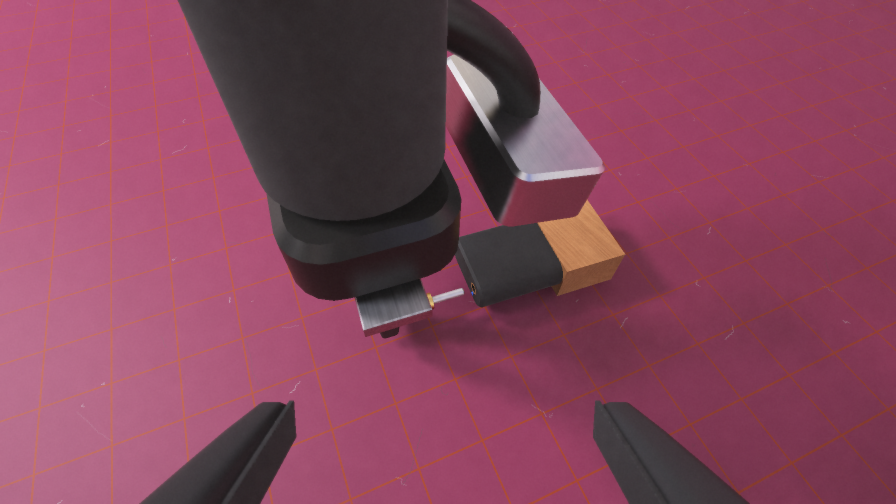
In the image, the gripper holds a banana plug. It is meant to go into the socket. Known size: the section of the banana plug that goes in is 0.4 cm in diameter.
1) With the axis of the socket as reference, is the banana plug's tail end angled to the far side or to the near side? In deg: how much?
Unclear from this view: somewhere between 18° to the near side and 12° to the far side. I'd look again from closer, or from another side.
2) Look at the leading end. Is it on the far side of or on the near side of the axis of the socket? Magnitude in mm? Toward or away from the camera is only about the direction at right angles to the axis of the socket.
Unclear from this view: probably between 3.0 mm to the near side and 7.0 mm to the far side. A closer look or another angle would help.
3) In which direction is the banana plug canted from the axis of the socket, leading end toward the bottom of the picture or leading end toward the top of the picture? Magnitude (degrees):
0°
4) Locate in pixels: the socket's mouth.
(473, 288)
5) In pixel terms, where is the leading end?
(463, 291)
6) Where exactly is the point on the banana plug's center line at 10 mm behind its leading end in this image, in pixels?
(445, 296)
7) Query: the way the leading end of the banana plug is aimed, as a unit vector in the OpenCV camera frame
[0.94, -0.26, 0.20]
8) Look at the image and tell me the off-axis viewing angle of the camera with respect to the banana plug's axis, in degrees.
78
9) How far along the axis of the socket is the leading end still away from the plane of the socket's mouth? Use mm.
5.7 mm
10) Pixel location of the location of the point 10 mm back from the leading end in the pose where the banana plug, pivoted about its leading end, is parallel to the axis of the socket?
(445, 296)
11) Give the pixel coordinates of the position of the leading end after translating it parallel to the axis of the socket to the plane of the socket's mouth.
(473, 288)
